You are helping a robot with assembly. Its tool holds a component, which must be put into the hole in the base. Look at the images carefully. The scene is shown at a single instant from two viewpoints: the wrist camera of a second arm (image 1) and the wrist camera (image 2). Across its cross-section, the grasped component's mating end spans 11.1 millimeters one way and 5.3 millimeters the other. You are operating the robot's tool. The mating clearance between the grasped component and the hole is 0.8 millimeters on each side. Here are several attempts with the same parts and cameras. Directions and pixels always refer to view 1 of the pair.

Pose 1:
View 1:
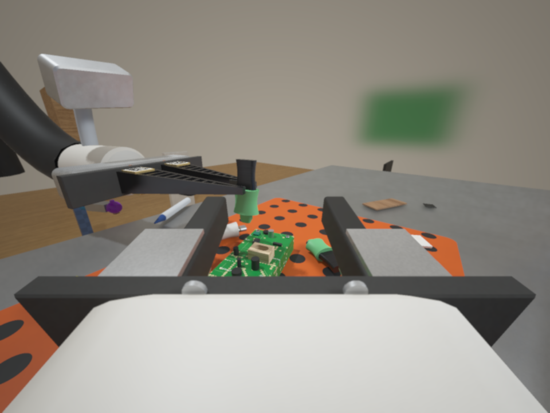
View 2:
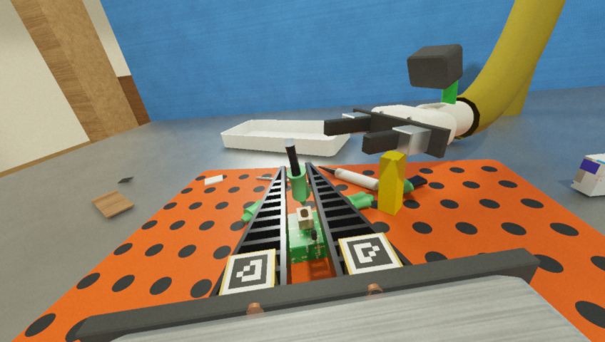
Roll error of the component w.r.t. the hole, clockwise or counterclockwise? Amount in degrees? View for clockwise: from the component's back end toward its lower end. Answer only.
clockwise, 2 degrees
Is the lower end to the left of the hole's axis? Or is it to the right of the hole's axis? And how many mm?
left, 12.1 mm
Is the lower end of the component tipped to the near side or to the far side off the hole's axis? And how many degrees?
near side, 4 degrees
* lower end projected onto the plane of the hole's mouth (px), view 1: [246, 244]
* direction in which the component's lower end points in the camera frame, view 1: [-0.04, 0.96, 0.28]

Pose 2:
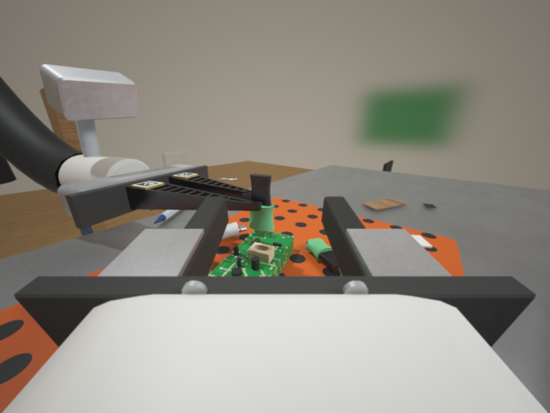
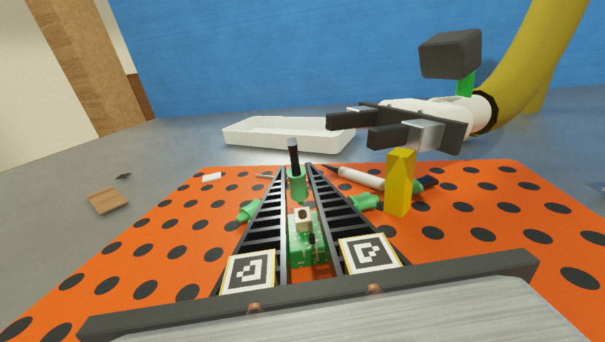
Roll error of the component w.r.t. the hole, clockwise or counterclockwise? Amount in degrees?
0 degrees
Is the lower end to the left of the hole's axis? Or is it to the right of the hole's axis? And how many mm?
0.0 mm
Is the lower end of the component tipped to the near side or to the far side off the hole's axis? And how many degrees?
0 degrees
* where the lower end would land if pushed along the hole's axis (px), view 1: [261, 247]
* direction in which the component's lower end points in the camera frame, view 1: [-0.02, 0.94, 0.35]

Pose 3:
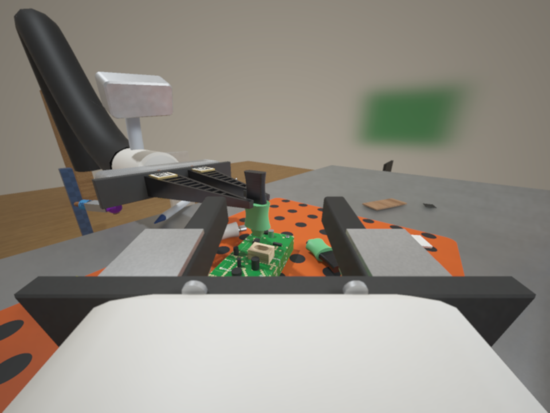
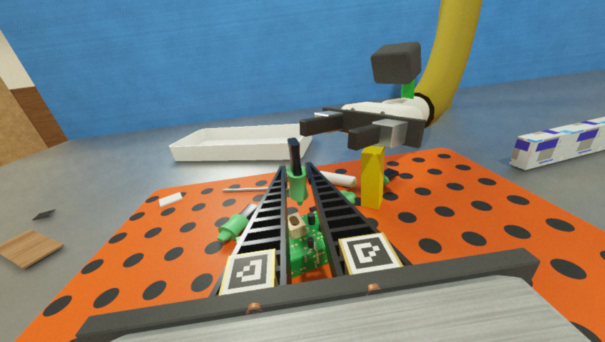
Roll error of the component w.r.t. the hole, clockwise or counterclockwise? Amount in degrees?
clockwise, 8 degrees
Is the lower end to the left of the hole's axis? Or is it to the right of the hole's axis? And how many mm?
left, 2.8 mm
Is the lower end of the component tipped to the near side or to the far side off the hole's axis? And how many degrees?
far side, 2 degrees
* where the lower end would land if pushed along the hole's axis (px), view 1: [257, 251]
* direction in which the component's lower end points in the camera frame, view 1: [0.01, 0.93, 0.38]
